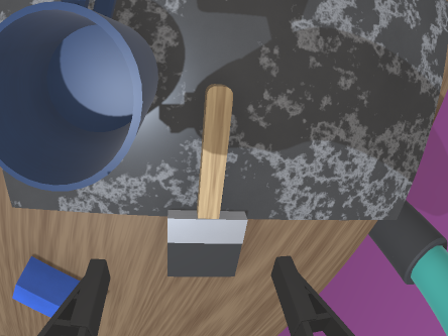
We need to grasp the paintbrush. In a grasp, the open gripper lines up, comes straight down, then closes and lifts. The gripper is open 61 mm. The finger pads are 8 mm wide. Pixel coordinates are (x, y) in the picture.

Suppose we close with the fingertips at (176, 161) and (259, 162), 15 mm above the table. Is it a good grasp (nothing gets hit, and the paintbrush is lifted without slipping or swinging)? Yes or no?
No
